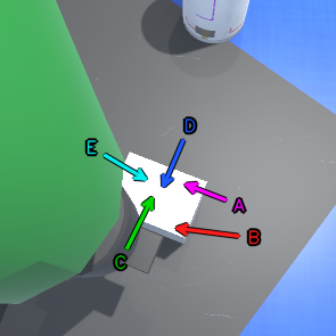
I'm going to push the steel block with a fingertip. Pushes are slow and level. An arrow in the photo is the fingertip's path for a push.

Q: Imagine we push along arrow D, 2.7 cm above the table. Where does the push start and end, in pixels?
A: From (183, 140) to (163, 185)

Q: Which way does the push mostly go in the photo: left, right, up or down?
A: down

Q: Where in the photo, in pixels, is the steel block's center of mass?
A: (158, 200)

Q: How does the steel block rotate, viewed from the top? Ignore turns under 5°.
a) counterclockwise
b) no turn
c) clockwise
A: b
